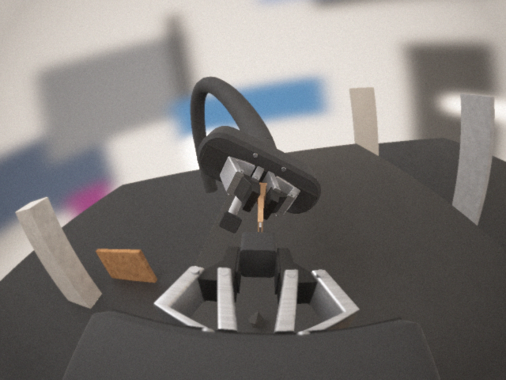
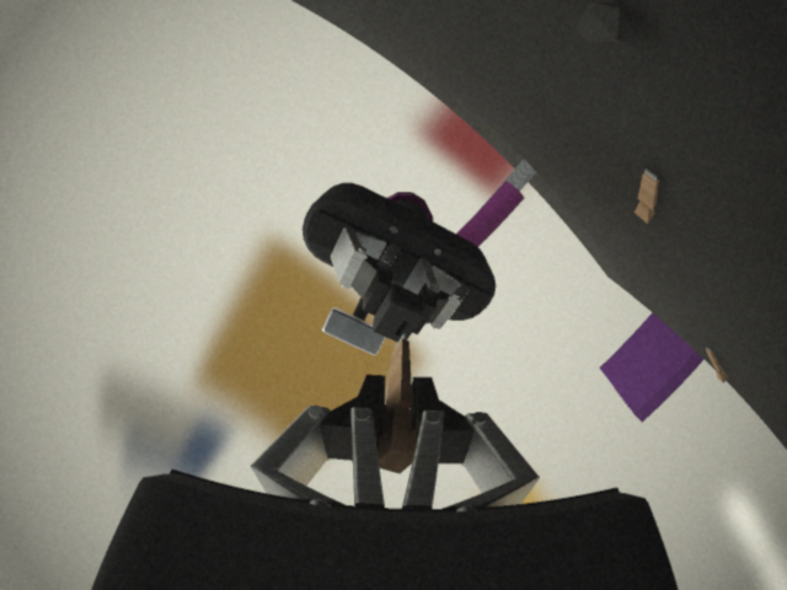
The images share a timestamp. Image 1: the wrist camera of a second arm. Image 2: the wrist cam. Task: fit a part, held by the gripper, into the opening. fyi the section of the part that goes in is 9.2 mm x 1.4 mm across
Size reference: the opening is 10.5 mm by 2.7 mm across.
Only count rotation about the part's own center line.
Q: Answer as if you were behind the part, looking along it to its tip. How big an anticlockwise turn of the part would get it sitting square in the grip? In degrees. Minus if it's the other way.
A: 26

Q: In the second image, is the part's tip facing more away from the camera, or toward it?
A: Away
